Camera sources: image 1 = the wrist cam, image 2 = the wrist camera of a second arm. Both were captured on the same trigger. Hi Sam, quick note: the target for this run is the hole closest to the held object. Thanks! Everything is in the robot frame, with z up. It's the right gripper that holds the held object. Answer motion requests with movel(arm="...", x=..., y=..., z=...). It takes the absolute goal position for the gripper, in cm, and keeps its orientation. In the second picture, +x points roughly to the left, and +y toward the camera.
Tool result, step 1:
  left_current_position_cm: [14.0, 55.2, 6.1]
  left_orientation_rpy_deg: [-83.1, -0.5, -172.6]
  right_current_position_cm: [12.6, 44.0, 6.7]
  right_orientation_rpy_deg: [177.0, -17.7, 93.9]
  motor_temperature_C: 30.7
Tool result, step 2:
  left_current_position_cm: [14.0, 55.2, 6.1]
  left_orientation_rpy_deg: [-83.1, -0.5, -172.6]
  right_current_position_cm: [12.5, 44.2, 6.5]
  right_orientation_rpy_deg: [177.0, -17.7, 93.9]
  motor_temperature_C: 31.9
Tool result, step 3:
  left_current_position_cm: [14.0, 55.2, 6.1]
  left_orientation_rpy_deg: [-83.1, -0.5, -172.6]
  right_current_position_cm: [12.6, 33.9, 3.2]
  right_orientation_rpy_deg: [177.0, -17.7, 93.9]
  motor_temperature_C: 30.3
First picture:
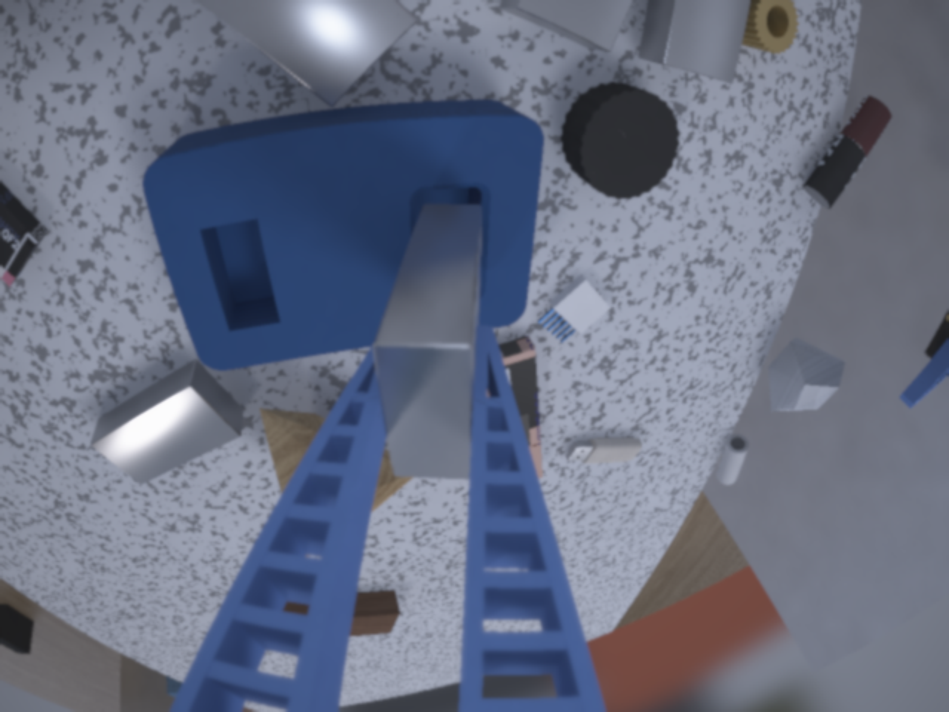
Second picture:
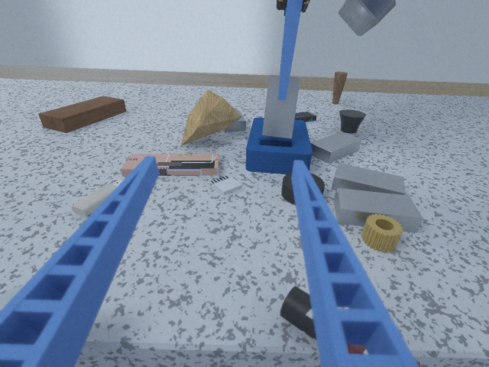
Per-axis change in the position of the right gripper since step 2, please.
[0.1, -10.3, -3.3]
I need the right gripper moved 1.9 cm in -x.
movel(arm="right", x=10.7, y=33.9, z=3.2)
